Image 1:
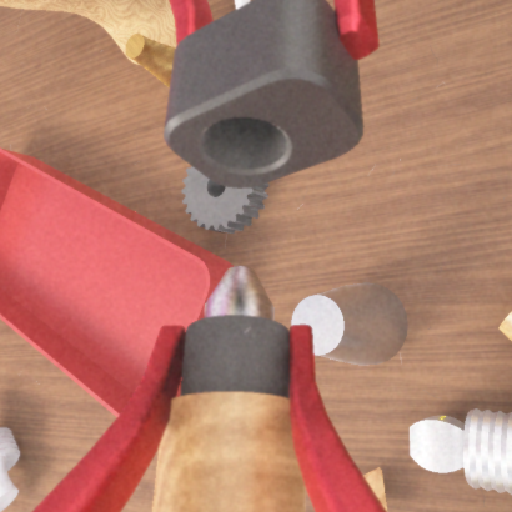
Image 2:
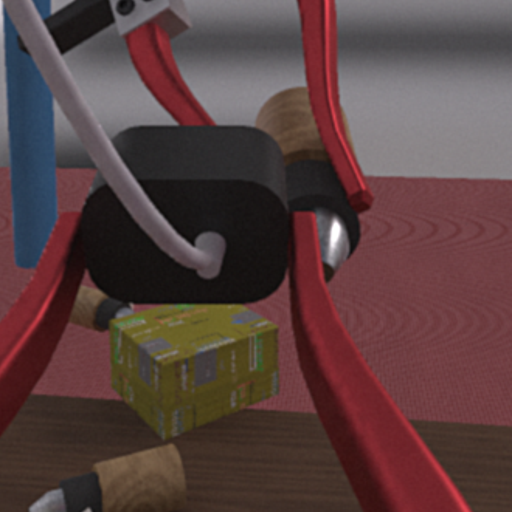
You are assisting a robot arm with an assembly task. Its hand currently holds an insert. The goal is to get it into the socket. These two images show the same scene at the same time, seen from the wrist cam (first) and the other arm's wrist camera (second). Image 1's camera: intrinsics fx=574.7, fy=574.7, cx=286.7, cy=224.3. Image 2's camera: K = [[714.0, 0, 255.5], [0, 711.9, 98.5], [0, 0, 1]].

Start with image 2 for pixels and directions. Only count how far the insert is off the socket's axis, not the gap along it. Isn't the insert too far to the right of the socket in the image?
Yes
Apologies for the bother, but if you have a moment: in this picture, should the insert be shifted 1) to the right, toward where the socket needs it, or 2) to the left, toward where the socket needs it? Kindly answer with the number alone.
2
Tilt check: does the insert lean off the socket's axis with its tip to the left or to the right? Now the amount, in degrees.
0°
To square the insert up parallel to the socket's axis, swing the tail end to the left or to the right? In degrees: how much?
0°
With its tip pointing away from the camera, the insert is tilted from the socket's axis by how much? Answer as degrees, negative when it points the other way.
1
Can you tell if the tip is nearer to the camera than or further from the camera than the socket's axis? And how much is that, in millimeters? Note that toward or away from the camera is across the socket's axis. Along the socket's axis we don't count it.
28 mm further
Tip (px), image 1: (241, 272)
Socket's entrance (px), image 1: (244, 148)
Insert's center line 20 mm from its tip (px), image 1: (236, 363)
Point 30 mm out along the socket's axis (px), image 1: (237, 312)
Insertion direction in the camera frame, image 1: [0.00, -0.87, 0.49]
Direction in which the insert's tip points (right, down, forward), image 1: [0.00, -0.87, 0.50]
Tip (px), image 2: (318, 273)
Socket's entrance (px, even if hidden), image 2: (216, 181)
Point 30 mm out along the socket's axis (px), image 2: (223, 110)
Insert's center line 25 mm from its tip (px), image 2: (310, 205)
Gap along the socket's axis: 8 mm
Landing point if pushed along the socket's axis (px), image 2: (322, 299)
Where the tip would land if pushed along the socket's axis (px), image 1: (242, 239)
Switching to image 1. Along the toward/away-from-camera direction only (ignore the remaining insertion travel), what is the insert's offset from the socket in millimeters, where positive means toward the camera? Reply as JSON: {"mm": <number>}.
{"mm": -34}
